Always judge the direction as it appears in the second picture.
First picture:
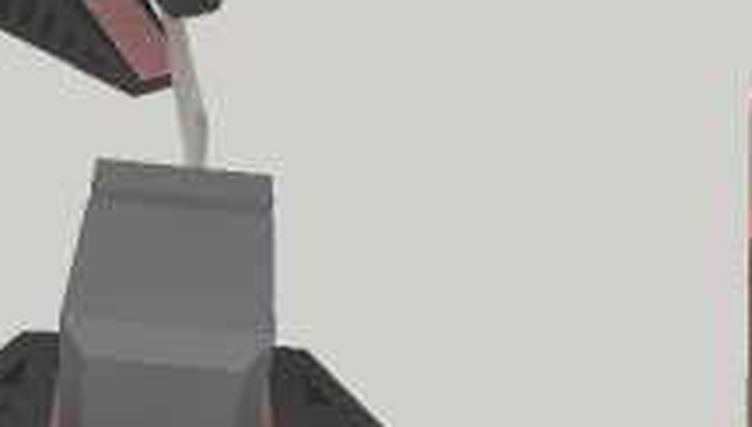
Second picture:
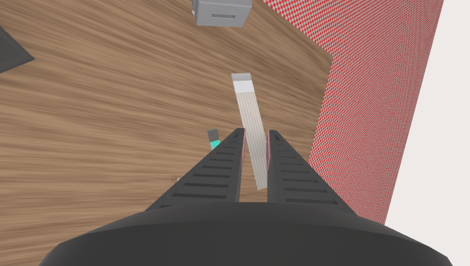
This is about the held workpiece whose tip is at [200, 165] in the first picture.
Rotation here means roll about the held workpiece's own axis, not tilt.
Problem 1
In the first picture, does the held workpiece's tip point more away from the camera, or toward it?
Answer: Toward
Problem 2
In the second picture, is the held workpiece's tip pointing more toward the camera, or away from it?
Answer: Away
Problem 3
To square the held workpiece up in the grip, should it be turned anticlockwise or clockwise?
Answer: Anticlockwise
